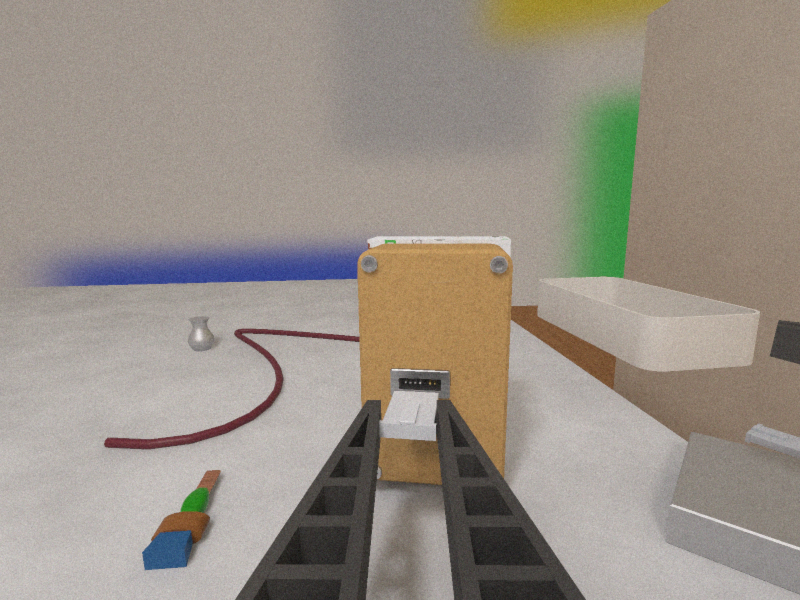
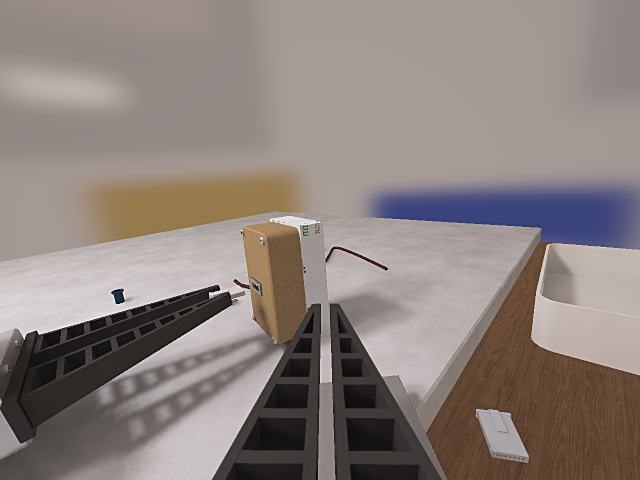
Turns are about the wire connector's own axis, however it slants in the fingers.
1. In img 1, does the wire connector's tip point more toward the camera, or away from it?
Away
